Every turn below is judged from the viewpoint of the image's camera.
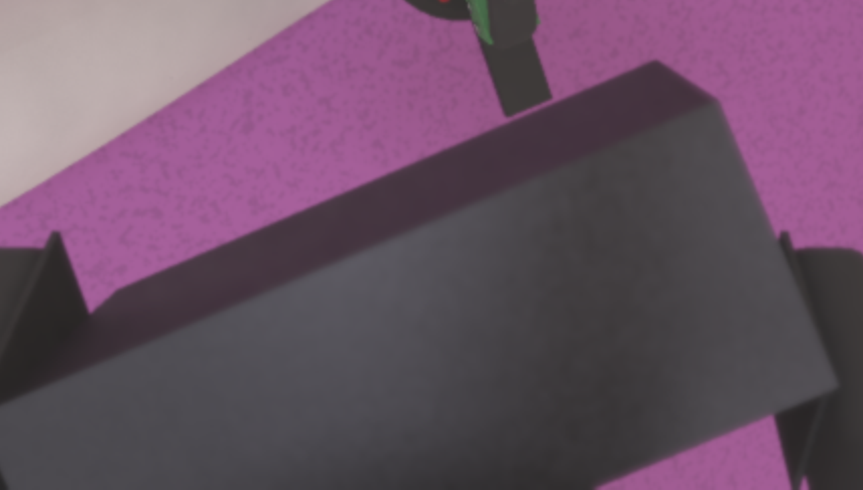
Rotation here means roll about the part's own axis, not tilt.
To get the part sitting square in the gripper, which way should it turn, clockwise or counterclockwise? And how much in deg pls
Clockwise, 23 degrees
